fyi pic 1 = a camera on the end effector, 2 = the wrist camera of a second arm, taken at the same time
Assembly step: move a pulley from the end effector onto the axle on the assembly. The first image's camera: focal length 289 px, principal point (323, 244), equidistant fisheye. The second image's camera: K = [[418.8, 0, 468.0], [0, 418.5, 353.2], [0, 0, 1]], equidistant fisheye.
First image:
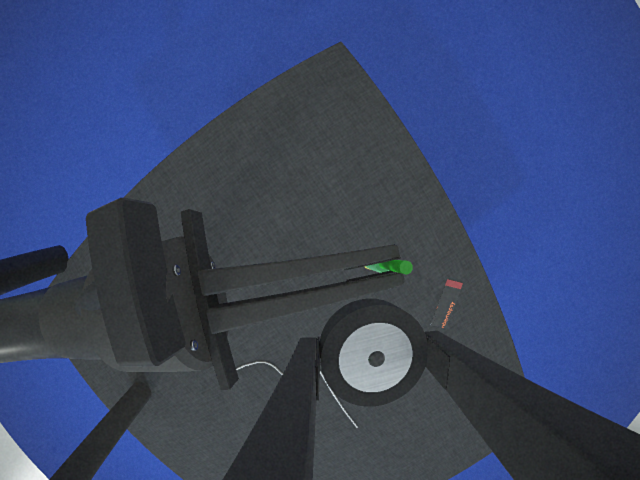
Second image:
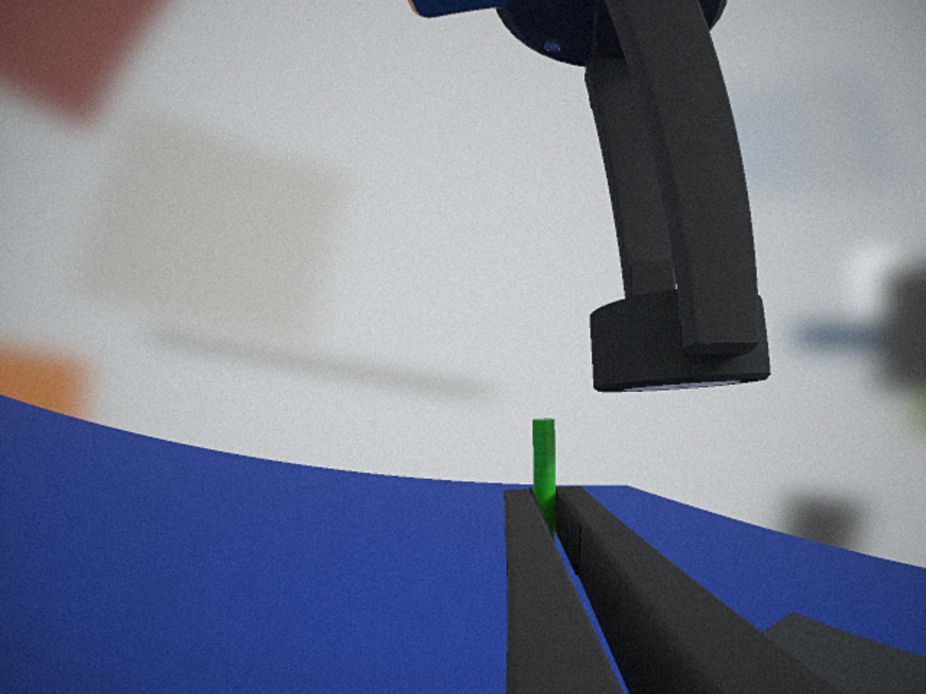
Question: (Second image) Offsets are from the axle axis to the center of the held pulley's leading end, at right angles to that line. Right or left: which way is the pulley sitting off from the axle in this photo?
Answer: right

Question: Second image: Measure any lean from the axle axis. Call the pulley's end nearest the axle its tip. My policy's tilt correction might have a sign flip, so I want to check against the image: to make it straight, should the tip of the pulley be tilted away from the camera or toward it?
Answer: The tip should be tilted away from the camera.

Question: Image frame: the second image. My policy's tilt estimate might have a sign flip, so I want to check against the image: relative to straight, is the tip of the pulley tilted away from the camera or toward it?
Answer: The tip is tilted toward the camera.

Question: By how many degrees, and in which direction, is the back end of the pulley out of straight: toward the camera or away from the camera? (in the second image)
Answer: 3°, away from the camera

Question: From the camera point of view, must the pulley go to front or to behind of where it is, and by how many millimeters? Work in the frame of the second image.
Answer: To behind, 12.0 mm

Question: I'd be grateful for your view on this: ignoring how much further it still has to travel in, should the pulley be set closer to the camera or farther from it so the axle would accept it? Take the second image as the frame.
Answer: farther

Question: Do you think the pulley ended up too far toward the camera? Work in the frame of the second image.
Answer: Yes
